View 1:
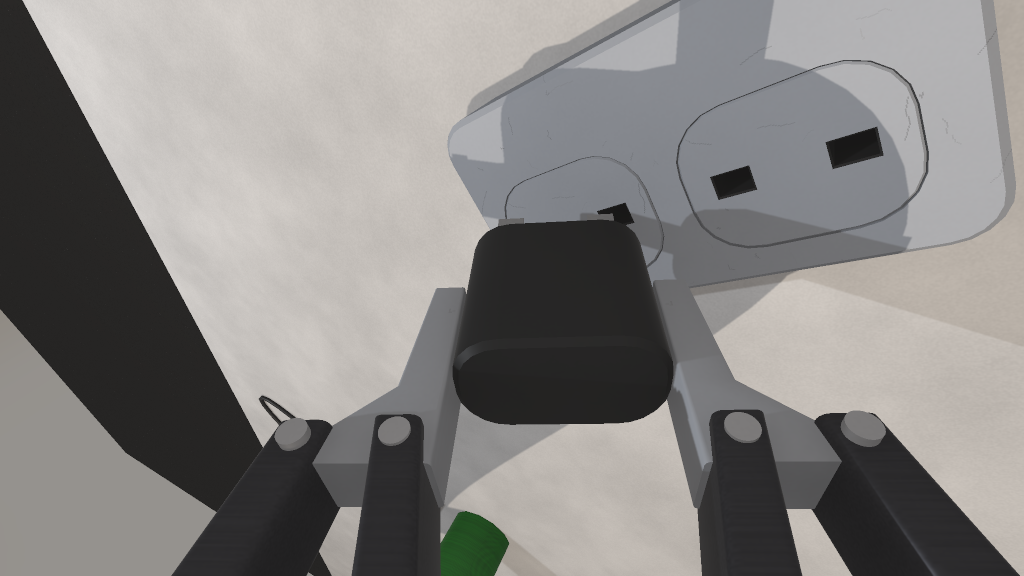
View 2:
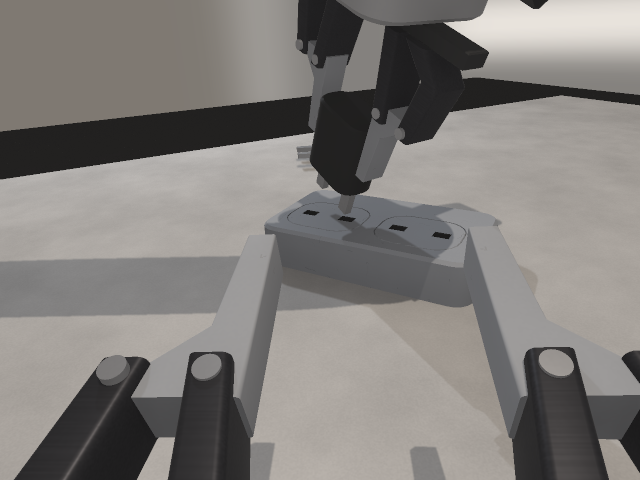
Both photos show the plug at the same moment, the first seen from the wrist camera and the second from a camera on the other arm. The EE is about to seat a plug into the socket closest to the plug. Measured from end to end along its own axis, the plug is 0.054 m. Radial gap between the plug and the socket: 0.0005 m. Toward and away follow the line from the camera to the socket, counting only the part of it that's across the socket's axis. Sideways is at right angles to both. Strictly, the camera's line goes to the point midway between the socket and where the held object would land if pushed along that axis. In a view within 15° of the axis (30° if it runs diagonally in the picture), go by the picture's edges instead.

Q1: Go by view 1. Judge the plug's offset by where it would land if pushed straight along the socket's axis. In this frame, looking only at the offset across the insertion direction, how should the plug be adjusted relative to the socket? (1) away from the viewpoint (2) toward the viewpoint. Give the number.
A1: 1
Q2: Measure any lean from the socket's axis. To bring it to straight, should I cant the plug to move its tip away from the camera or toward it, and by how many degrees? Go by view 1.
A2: Tip toward the camera, 13°
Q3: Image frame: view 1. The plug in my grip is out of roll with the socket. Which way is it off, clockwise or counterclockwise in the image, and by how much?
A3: Clockwise, by 27°.
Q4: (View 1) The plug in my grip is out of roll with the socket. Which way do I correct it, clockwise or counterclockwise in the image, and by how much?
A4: Counterclockwise, by 27°.
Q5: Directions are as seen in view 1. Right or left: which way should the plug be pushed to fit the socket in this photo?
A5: It should be pushed to the right.
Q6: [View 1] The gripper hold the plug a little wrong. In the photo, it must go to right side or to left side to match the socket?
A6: Right side
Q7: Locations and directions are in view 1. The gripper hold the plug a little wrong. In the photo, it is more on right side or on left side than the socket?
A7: Left side
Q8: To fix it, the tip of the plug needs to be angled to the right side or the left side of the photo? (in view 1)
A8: It needs to be angled to the right side.
